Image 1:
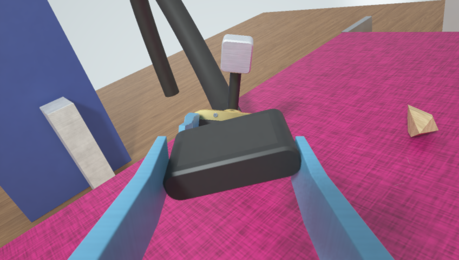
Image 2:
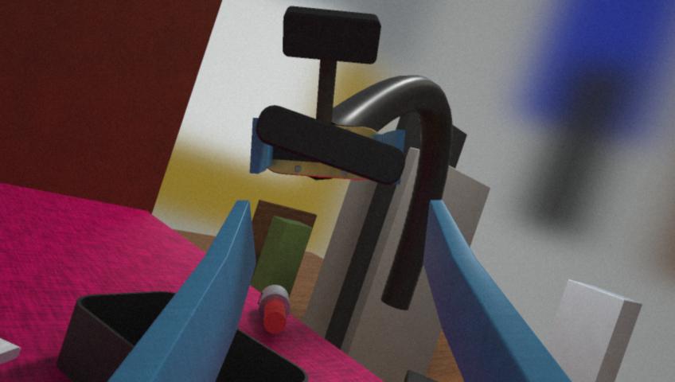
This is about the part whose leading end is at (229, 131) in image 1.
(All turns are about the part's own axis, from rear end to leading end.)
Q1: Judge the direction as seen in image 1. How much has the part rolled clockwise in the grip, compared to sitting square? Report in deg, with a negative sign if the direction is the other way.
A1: -15
